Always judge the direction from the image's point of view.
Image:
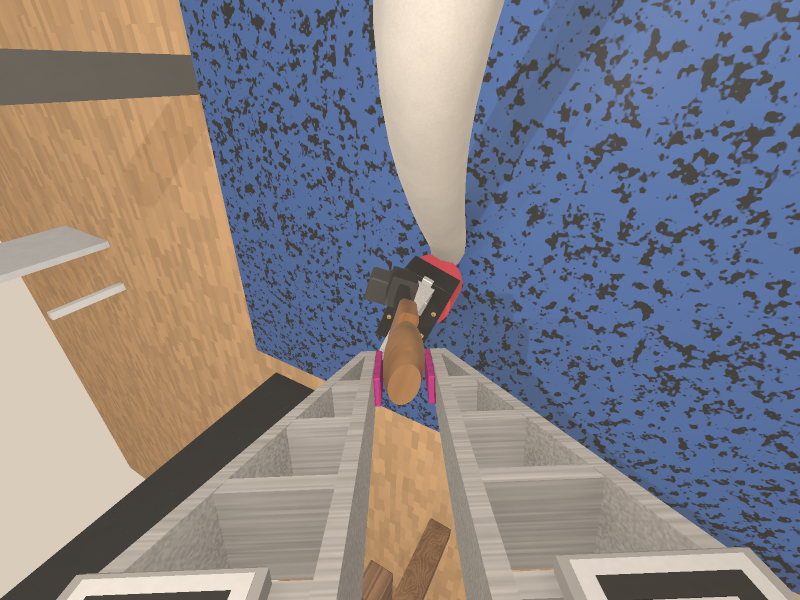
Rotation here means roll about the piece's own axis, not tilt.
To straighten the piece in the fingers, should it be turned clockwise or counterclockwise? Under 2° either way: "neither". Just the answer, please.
counterclockwise
